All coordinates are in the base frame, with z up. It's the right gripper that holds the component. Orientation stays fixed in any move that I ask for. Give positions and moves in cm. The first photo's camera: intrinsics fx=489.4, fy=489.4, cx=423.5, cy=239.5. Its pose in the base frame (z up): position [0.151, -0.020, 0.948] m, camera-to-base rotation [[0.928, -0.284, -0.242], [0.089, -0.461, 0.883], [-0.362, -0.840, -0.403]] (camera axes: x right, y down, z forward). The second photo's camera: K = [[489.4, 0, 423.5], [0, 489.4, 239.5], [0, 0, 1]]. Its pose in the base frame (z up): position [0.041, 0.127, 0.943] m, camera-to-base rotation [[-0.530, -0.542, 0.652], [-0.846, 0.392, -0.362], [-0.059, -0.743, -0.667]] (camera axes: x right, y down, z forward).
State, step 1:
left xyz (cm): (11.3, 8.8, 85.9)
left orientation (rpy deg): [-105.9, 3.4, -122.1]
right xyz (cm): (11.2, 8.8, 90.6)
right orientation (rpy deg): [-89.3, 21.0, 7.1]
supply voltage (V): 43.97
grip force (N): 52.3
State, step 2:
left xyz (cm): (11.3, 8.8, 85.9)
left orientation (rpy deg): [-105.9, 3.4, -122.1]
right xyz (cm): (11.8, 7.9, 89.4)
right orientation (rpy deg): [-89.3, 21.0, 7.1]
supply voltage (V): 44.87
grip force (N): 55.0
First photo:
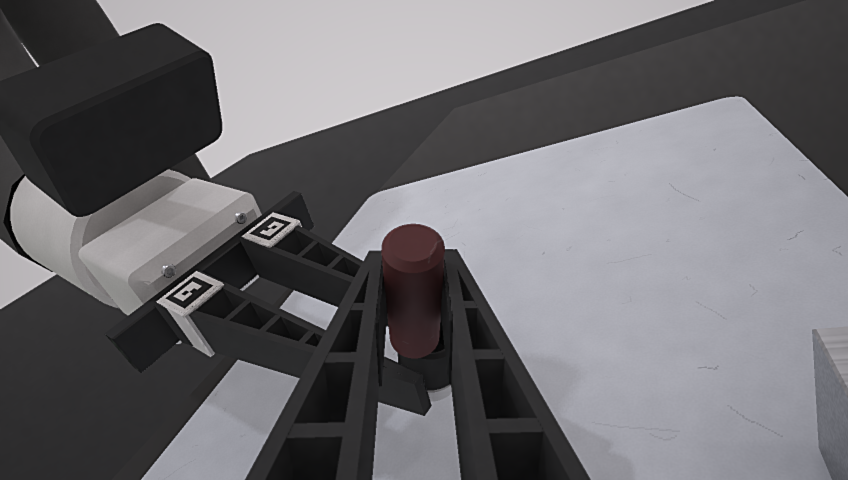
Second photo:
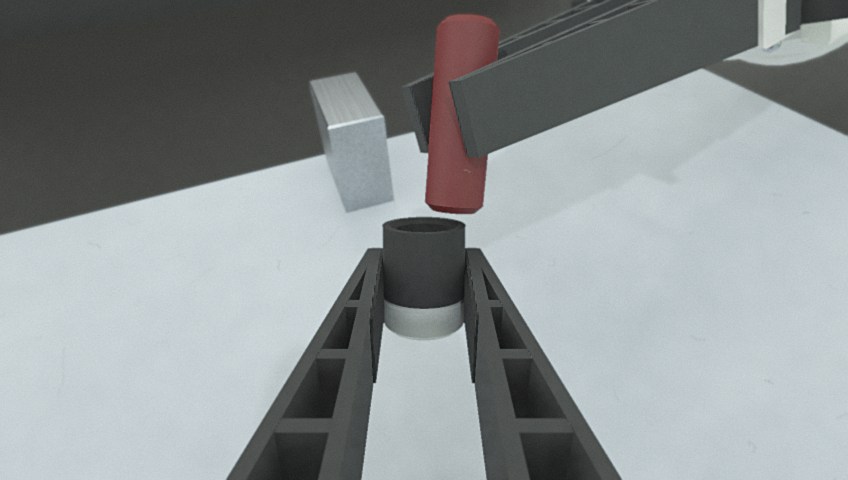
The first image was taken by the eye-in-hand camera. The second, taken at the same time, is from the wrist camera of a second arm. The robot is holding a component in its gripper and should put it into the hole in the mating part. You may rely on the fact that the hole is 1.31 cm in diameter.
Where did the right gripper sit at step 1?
(11.2, 8.8, 90.6)
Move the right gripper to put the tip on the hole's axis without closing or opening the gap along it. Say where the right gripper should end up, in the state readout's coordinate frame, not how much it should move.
(12.2, 8.4, 89.4)
